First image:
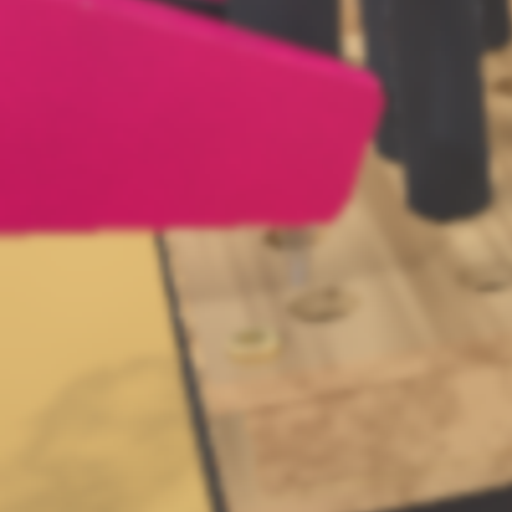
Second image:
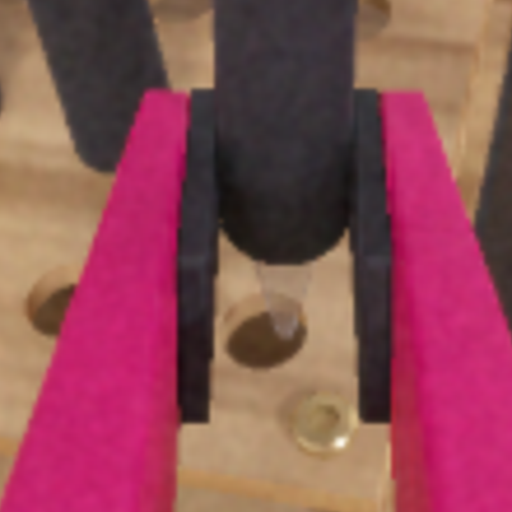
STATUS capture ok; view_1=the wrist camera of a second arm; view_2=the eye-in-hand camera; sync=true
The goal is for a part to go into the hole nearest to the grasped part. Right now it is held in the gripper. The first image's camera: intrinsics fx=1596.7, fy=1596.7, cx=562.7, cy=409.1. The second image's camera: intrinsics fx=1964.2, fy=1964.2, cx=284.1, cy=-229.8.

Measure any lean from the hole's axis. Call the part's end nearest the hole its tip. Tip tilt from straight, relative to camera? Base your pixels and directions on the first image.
6° away from the camera.

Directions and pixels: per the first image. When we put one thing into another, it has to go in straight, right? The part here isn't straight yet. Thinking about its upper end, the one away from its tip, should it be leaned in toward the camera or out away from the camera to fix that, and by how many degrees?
Out away from the camera, 6 degrees.

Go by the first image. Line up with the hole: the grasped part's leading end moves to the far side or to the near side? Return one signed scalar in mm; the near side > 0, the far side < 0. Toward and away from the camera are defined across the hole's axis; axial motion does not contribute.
-3.4

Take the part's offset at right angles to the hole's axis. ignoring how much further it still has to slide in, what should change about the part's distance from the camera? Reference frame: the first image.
make it farther

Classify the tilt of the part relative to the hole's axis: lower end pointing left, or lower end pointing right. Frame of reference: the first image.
left

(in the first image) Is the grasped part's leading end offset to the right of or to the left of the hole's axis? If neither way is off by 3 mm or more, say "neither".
neither

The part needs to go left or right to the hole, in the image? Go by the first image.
Right
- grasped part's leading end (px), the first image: (299, 282)
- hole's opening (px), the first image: (324, 304)
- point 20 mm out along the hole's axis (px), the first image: (300, 130)
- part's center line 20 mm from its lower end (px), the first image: (290, 107)
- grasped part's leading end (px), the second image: (284, 331)
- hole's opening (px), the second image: (263, 329)
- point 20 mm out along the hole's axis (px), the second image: (231, 195)
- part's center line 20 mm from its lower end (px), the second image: (284, 183)
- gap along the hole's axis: 4.7 mm
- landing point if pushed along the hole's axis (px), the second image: (291, 360)
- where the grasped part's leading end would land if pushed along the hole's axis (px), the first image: (305, 322)

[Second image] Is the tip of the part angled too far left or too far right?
Too far left

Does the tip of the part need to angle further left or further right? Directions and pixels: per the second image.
Further right

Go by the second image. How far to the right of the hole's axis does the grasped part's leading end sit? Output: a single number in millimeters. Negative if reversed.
1.7
